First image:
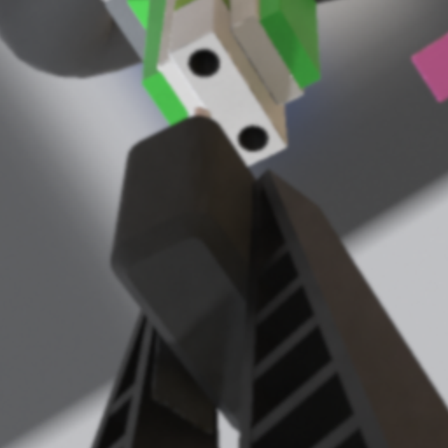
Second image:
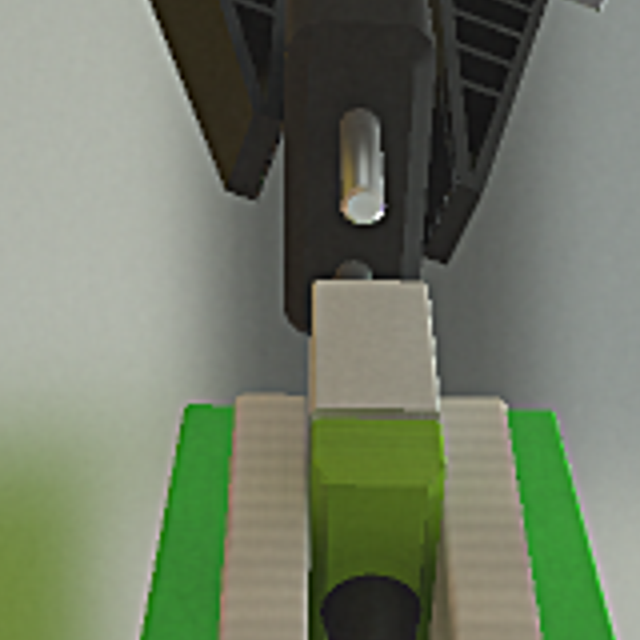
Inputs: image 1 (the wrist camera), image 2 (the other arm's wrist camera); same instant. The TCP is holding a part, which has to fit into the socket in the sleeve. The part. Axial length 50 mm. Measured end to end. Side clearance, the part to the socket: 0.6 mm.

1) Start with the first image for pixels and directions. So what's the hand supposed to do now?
It's lined up and straight, so guide it straight in.
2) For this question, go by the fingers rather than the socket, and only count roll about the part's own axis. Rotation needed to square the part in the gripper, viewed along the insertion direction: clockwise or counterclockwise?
Counterclockwise
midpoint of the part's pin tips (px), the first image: (227, 157)
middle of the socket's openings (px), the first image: (229, 101)
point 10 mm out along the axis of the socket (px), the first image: (228, 127)
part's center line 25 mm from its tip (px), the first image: (226, 238)
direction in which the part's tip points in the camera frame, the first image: [0.00, -0.49, 0.87]
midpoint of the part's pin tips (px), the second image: (360, 288)
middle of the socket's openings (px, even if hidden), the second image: (363, 412)
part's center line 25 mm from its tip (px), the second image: (354, 174)
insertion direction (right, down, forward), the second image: [0.00, 0.67, -0.74]
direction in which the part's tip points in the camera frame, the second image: [0.01, 0.67, -0.74]
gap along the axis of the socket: 21.5 mm
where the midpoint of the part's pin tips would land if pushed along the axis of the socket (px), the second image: (364, 409)
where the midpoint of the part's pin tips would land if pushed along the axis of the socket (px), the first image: (228, 100)
